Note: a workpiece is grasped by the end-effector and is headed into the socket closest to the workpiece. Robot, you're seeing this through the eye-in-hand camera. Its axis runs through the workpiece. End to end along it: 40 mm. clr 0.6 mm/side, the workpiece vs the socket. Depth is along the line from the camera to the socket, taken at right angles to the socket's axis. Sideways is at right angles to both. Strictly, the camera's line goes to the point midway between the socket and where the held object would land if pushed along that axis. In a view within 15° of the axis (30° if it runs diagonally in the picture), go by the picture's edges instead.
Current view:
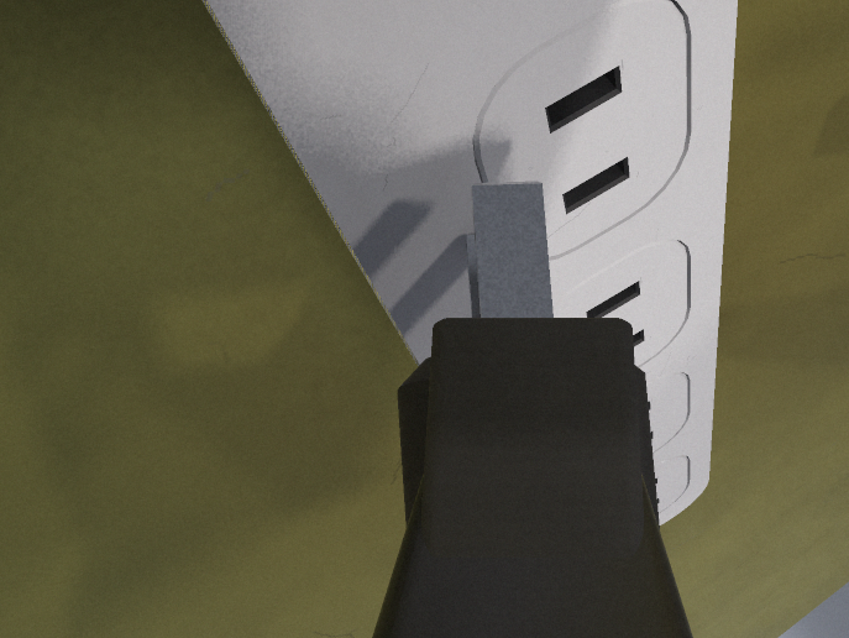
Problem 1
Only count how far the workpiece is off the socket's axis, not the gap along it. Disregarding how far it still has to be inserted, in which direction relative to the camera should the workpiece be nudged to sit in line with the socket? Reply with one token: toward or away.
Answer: away

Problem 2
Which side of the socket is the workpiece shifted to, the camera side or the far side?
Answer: The camera side, 6 mm.

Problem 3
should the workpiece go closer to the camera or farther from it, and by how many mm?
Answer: farther from the camera, 6 mm

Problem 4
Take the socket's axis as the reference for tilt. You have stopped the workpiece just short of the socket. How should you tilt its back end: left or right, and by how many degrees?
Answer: Right, 30.9°

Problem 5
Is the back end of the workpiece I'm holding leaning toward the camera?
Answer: No.

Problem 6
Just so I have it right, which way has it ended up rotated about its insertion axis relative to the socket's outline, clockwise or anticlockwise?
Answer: Clockwise

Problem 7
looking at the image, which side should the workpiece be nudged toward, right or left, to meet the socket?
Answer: right

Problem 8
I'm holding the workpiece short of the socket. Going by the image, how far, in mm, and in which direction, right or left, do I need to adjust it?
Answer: 11 mm, right

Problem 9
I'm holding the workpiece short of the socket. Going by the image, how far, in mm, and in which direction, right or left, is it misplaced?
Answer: 11 mm, left
